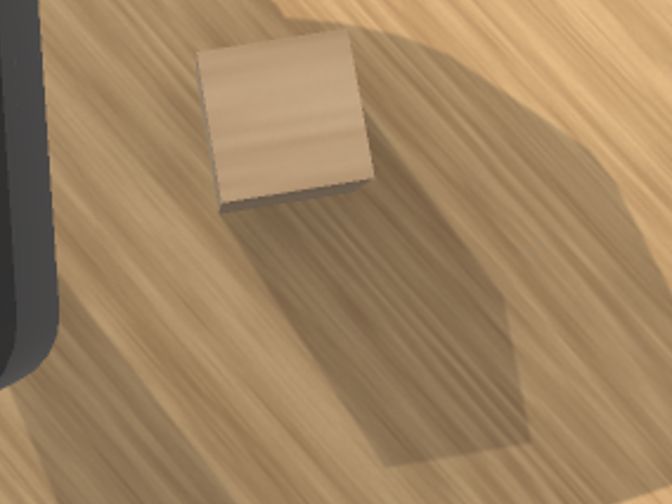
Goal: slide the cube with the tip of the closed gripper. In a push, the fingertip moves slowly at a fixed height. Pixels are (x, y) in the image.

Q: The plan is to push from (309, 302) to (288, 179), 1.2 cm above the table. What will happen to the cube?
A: It slides along with almost no turn.
